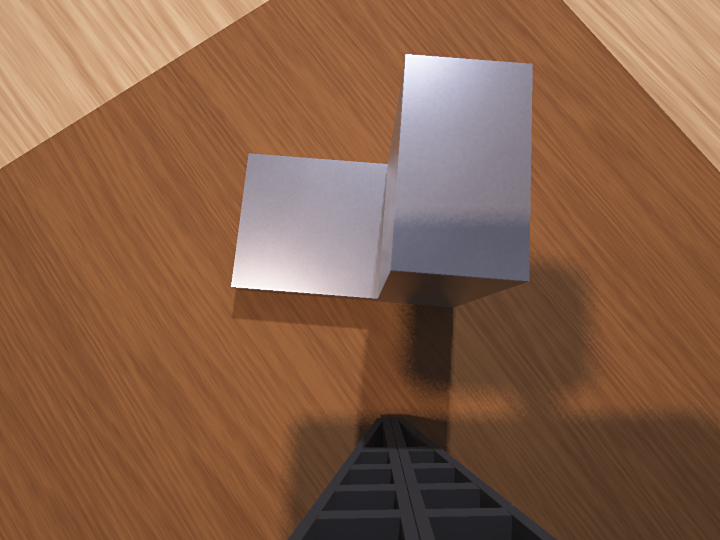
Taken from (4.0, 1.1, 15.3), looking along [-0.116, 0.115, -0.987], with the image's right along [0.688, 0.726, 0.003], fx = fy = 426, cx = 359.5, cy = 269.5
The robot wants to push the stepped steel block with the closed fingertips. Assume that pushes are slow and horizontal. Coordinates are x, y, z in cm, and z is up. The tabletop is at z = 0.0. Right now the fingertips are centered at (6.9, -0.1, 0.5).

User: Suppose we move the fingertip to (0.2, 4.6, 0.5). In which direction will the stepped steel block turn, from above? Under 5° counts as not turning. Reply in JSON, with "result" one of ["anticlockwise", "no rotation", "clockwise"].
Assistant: {"result": "clockwise"}

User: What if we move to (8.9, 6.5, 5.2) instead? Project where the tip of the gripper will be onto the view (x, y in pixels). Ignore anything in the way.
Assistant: (666, 334)
